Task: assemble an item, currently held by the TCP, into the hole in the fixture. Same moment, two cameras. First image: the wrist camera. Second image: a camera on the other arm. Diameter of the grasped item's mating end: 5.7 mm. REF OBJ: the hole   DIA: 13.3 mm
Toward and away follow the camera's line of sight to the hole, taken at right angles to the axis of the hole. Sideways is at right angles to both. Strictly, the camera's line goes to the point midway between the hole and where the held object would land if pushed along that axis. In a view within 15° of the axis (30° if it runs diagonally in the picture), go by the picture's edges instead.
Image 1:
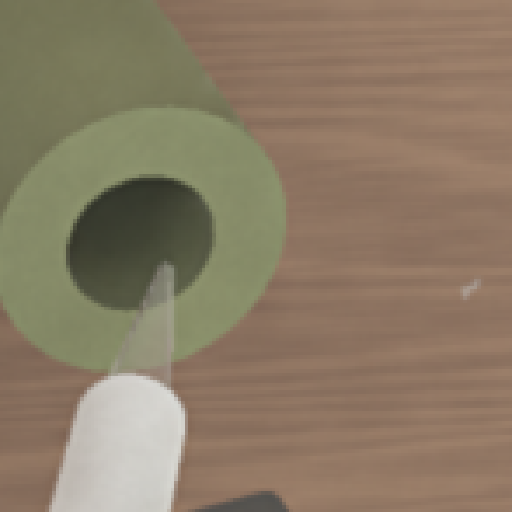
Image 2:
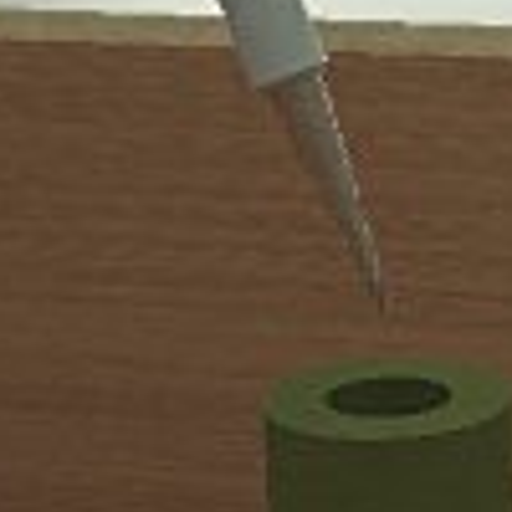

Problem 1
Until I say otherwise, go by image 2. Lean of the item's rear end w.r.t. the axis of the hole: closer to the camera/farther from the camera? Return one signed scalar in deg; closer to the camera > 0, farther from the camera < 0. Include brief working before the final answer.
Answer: If it were straight, the item would be seen about 73° from end-on
It's seen about 83° from end-on
Its rear end leans 83 - 73 = 10° farther from the camera, so its leading end points closer to the camera
Final answer: -10
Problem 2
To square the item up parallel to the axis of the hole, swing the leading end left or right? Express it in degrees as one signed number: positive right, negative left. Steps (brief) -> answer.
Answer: Leading end at (388, 311)
30 mm back along its center line: (275, 38)
If it were straight, that would be at (374, 22)
The difference has a component of 100.4 px left
At about 10.07 px/mm, that's 100.4 / 10.07 = 10.0 mm
Its rear end leans asin(10.0 / 30) = 19° that way, so its leading end points right
Final answer: -19
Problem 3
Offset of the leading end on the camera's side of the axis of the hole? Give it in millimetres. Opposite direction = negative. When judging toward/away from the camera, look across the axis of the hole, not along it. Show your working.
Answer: Image 2: leading end at (388, 311), hole at (388, 396)
Image 1: leading end at (165, 269), hole at (140, 244)
Let g be the gap along the axis, d the offset away from image 2's camera, and s the offset to the right in image 2
s ≈ 0.4 mm
In image 2 it looks 8.9 mm out along the axis: 0.95 g + 0.32 d = 8.9
In image 1 it looks 2.9 mm out along the axis: 0.53 g - 0.83 d + 0.16 s = 2.9
Solving: g = 8.7 mm, d = 2.1 mm
Final answer: -2.1
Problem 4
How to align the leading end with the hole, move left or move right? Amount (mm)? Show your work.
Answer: Leading end at (388, 311), hole at (388, 396)
Gap along the axis ≈ 8.6 mm
Pushed straight in, it lands at (391, 390)
Its miss has a component of 3.8 px right
Scale that way ≈ 9.66 px/mm
Offset = 3.8 / 9.66 = 0.4 mm
Final answer: Left, 0.4 mm
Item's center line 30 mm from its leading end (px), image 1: (124, 448)
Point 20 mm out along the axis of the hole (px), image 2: (379, 209)
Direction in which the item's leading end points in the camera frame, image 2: [0.36, 0.92, 0.18]
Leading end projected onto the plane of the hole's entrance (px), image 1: (138, 223)
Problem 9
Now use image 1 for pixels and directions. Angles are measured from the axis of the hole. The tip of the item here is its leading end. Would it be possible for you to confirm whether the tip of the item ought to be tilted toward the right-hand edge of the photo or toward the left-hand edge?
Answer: It ought to be tilted toward the left-hand edge.
